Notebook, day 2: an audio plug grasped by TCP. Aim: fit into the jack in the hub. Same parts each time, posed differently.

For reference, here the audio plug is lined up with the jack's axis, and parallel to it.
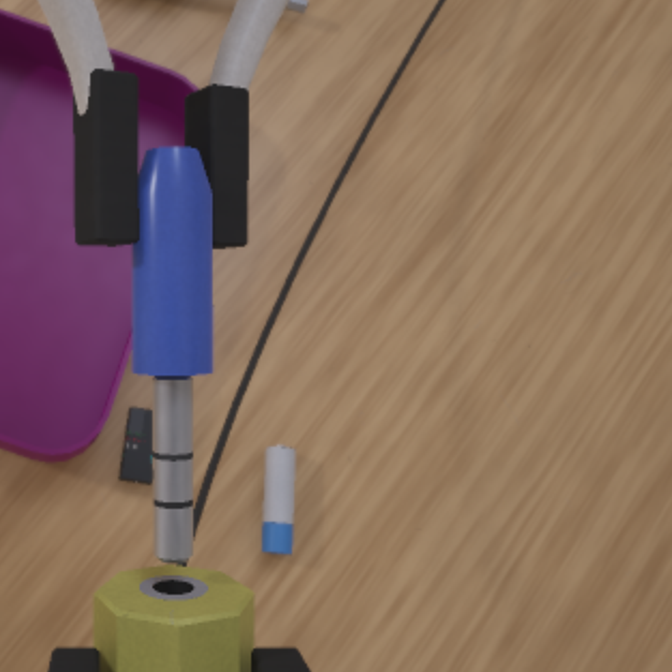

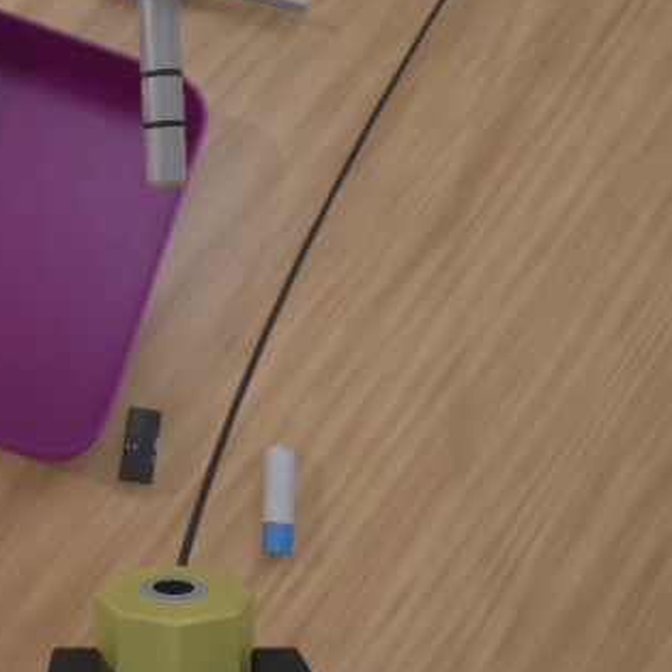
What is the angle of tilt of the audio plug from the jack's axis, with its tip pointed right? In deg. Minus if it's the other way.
2.6

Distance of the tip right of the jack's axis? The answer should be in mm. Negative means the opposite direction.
-0.8

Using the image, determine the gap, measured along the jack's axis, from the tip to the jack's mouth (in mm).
63.8

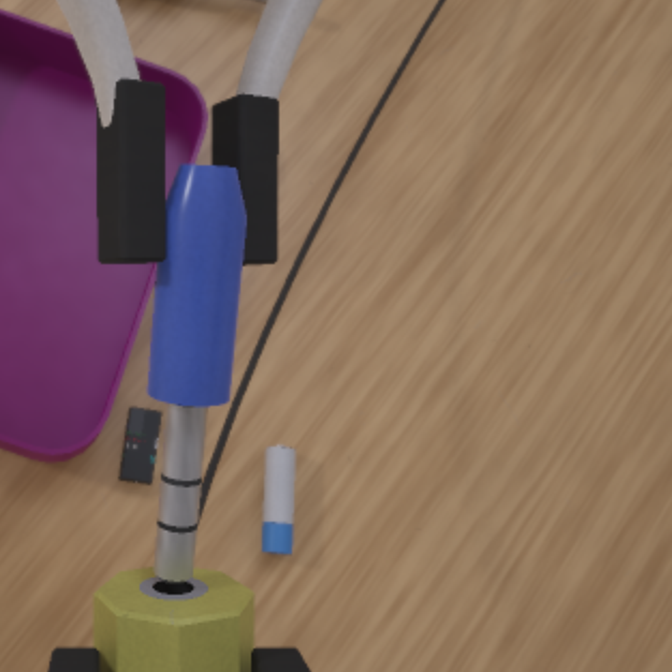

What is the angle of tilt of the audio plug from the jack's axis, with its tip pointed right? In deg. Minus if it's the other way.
-4.7

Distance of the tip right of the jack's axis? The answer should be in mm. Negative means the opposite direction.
-0.1

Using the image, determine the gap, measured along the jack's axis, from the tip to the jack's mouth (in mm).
1.6

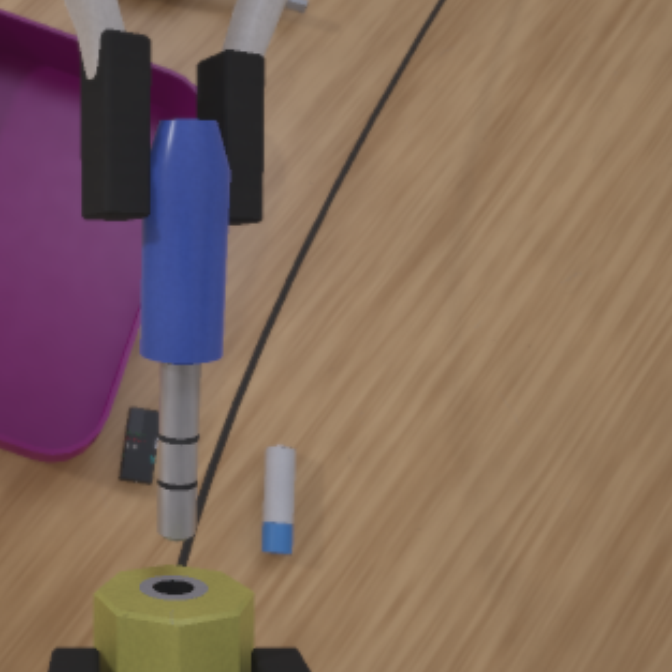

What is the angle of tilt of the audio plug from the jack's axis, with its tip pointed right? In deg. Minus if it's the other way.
-1.7

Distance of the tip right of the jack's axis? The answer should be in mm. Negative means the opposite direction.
0.4

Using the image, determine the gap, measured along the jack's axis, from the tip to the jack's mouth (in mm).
8.1

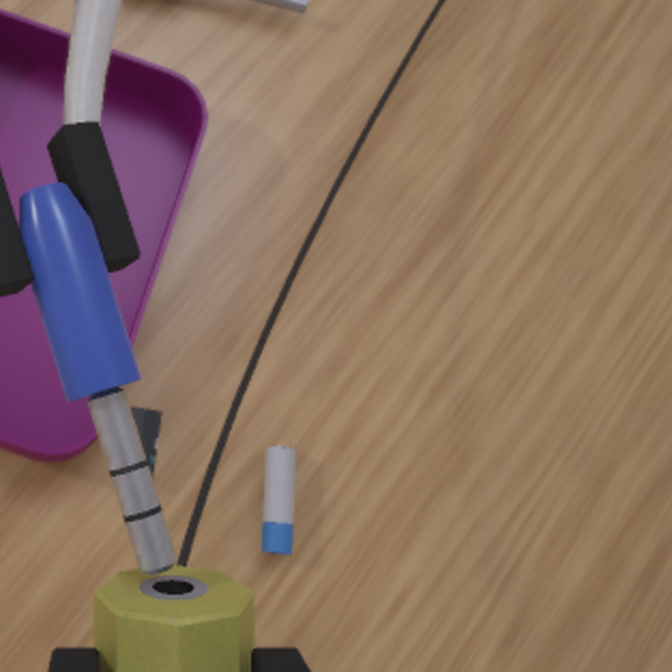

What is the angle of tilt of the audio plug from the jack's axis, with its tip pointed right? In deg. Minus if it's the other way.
17.3

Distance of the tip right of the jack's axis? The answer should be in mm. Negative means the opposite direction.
-2.1

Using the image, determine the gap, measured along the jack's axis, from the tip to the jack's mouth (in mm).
2.9

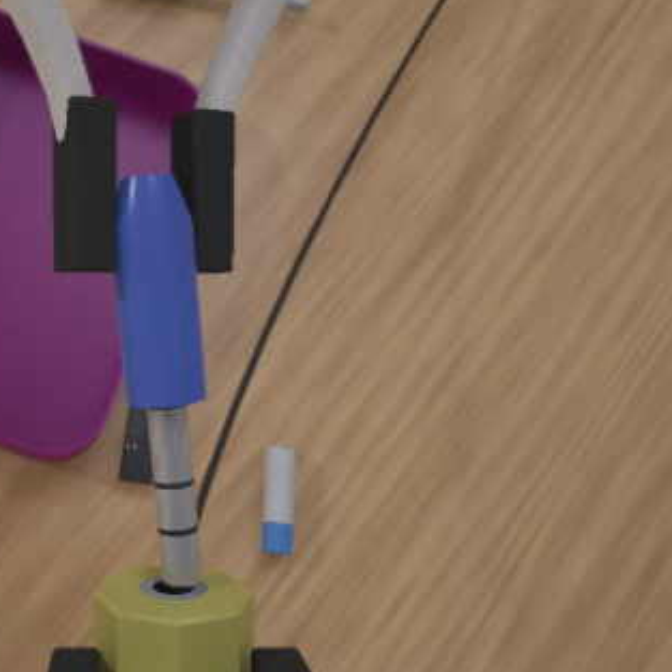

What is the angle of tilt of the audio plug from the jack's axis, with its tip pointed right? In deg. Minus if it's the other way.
4.8

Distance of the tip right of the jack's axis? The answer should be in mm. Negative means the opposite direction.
1.5

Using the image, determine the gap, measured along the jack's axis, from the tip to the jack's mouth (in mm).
0.5

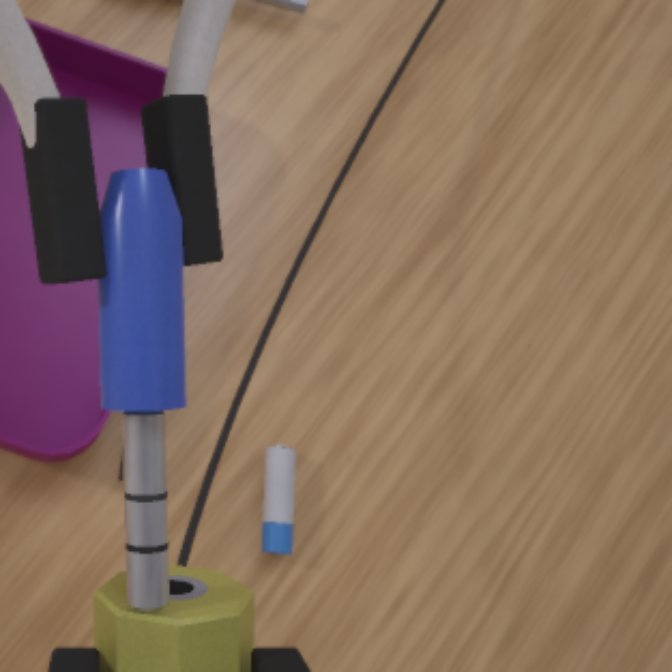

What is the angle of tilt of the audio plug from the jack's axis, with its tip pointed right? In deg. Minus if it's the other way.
1.0

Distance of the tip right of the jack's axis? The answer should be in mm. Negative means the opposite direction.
-3.9

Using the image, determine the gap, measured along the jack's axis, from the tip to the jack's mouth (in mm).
0.2

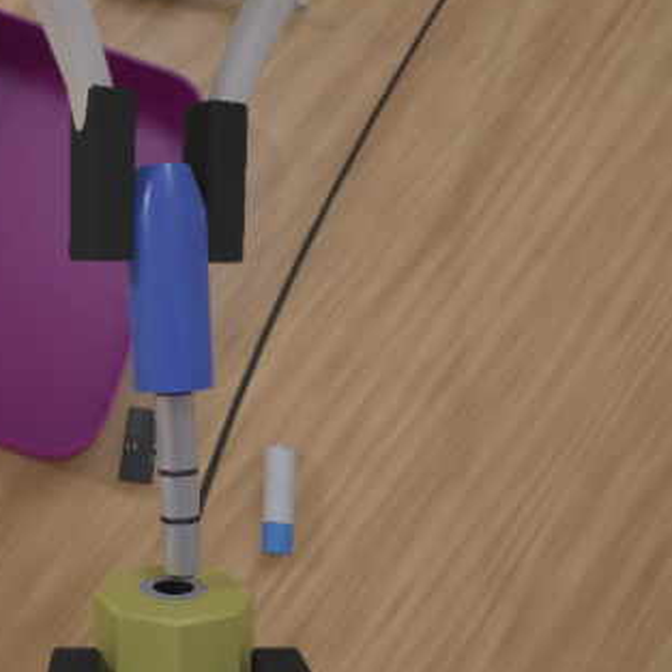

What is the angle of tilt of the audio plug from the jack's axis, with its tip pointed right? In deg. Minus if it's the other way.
2.6

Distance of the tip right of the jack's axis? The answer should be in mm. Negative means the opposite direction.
1.5

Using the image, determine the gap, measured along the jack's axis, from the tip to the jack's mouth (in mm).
2.2
